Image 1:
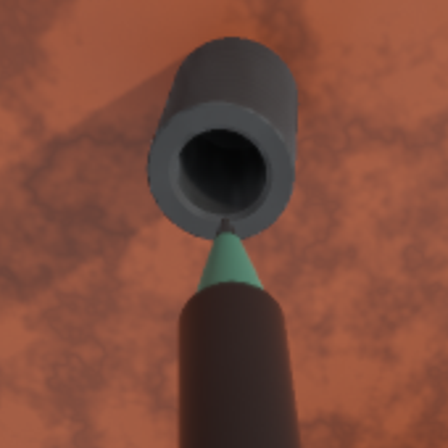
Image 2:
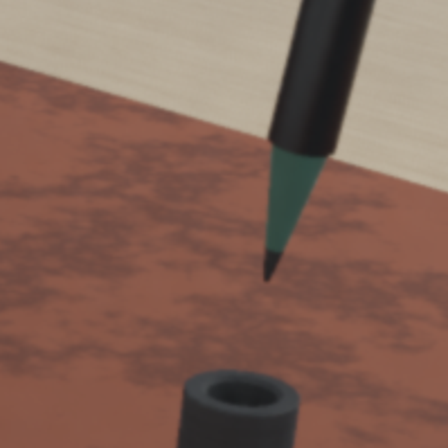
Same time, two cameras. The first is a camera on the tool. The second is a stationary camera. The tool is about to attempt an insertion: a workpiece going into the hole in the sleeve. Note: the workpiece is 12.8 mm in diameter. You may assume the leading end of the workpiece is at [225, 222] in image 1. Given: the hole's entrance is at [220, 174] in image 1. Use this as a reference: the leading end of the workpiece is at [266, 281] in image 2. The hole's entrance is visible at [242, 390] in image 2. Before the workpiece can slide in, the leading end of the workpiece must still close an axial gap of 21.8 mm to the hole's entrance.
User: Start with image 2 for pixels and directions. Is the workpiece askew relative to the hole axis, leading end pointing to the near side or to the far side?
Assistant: far side
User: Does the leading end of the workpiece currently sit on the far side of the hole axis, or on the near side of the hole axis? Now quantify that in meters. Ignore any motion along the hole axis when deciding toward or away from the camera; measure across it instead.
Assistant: far side, 0.0016 m
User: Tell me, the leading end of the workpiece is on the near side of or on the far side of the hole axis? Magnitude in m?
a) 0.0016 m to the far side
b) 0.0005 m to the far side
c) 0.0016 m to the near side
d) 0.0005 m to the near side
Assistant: a
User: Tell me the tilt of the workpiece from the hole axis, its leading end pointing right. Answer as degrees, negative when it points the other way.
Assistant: -6
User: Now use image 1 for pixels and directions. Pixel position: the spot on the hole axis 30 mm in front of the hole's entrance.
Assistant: [205, 253]
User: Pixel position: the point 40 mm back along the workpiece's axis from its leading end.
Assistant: [236, 387]
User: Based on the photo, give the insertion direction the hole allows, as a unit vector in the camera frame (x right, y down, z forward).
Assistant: [-0.05, -0.48, 0.87]
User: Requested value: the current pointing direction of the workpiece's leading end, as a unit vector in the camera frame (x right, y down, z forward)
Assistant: [-0.14, -0.56, 0.82]
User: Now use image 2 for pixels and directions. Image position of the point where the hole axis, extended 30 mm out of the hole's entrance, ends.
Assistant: [262, 241]
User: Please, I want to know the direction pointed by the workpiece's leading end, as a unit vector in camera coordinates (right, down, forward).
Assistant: [-0.16, 0.85, 0.50]
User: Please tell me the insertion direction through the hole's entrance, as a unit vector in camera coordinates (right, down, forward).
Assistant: [-0.06, 0.90, 0.43]
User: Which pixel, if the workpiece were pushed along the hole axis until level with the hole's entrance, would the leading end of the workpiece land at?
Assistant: [251, 388]
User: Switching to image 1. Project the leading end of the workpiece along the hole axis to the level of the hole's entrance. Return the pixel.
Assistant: [234, 167]
